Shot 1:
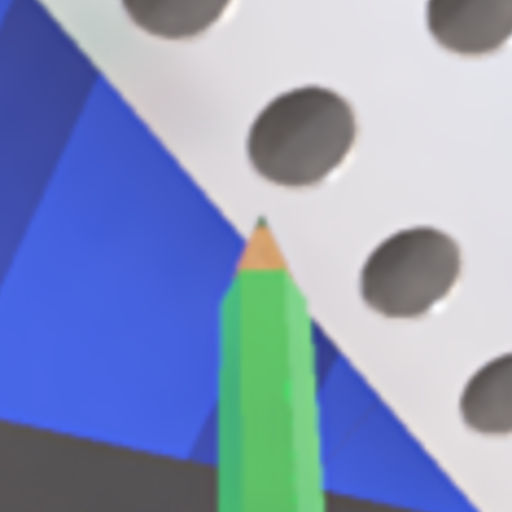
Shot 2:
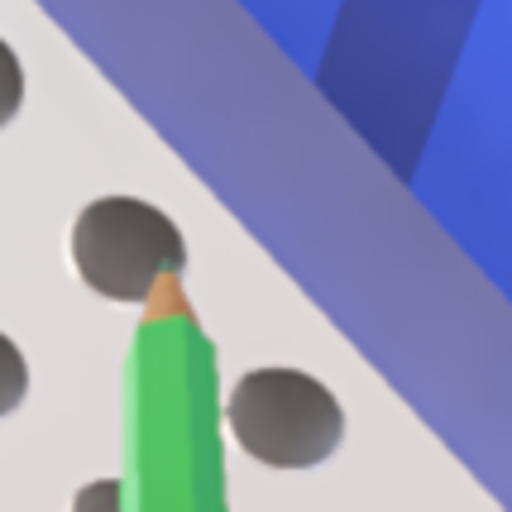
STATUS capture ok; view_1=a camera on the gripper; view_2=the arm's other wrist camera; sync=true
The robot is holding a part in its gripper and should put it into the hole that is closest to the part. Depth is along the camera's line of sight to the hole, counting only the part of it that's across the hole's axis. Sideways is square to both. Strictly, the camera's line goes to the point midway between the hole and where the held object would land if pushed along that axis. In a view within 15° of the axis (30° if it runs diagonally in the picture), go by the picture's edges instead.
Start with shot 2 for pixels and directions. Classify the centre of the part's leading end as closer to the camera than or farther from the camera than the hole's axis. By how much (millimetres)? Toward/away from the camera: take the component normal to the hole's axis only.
7.6 mm closer
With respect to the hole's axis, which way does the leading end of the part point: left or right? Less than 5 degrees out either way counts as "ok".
Left
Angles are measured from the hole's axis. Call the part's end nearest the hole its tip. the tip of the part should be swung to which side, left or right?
right
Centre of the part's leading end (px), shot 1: [261, 218]
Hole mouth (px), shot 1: [303, 140]
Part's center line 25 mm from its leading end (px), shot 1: [265, 337]
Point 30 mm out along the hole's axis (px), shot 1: [390, 277]
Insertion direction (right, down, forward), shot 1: [-0.27, -0.47, 0.84]
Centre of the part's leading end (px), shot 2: [166, 262]
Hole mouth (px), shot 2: [125, 253]
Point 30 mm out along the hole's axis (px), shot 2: [40, 394]
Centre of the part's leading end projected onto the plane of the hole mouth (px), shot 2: [190, 221]
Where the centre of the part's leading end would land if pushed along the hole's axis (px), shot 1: [238, 175]
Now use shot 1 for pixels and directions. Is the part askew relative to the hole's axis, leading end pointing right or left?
Right
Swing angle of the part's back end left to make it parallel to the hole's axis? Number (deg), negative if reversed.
-12
